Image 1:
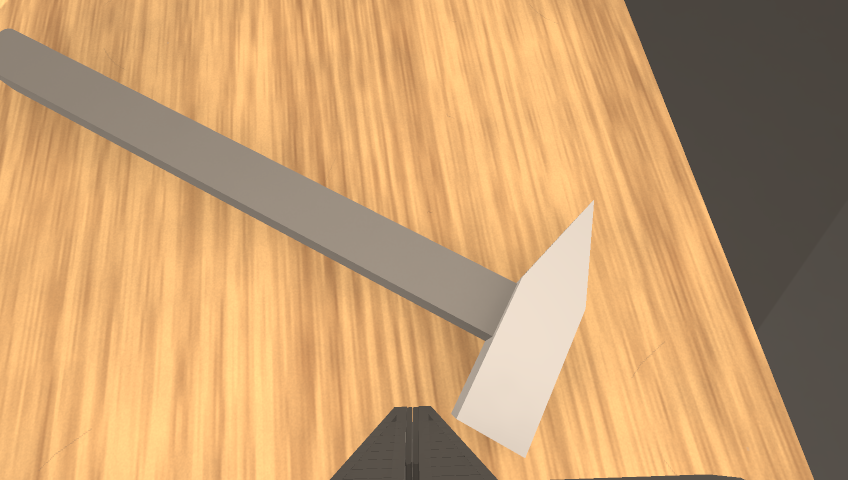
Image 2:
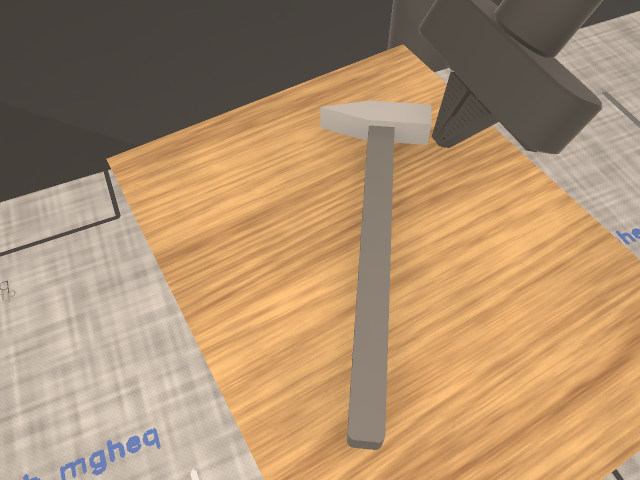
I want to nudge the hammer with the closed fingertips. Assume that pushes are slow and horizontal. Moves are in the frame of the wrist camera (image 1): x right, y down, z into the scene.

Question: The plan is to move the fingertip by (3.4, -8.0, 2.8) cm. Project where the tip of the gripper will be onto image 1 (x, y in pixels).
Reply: (503, 182)

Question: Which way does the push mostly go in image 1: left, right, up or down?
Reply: up

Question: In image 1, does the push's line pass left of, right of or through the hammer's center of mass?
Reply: Left of it

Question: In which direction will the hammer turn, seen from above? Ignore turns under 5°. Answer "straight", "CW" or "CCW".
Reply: CW

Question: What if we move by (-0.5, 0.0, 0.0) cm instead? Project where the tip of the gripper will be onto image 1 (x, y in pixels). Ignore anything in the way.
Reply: (398, 423)
